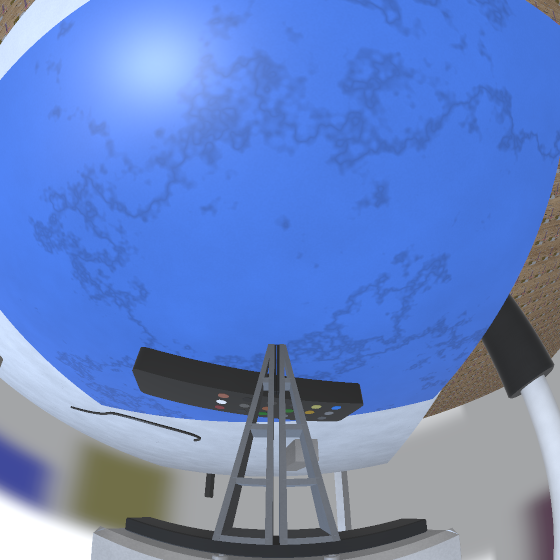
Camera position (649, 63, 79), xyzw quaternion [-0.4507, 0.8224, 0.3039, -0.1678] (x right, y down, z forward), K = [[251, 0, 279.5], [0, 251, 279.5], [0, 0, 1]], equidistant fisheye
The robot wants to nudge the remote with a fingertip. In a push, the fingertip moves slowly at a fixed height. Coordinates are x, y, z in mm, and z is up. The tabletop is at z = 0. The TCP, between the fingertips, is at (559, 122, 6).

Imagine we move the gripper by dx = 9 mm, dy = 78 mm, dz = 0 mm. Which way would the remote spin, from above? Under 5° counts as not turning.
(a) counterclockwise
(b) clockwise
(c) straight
a

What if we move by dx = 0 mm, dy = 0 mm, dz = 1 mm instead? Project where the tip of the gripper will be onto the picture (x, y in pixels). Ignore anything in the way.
(276, 348)
